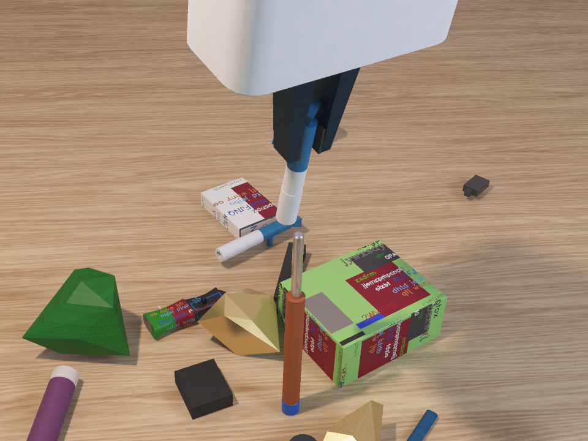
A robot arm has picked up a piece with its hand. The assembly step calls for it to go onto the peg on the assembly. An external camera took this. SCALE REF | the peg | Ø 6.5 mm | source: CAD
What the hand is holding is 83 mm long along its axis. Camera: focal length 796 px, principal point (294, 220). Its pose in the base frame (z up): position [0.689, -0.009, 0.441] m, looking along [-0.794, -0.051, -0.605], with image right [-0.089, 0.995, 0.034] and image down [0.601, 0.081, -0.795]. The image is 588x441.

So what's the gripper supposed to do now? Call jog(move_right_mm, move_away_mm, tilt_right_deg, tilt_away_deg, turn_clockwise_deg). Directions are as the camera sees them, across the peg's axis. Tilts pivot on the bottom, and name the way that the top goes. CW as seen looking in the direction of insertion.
jog(7.8, -8.9, -7, 9, 0)
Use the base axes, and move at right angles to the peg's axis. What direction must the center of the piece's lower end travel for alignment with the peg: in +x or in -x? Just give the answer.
+x
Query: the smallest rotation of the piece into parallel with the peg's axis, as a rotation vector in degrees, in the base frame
[8, -9, 0]
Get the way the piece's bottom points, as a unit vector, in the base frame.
[-0.15, -0.13, -0.98]
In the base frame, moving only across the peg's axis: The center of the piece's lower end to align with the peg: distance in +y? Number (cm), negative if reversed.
0.8
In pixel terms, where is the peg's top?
(298, 234)
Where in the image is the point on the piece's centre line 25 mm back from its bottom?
(292, 187)
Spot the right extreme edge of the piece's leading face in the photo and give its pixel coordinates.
(296, 219)
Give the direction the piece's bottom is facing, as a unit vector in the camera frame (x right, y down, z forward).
[-0.15, 0.68, 0.72]
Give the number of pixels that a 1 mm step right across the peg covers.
1.7
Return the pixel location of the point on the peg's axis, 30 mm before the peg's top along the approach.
(300, 191)
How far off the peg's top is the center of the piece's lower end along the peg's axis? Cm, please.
0.5 cm
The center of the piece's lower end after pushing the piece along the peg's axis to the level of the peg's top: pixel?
(285, 224)
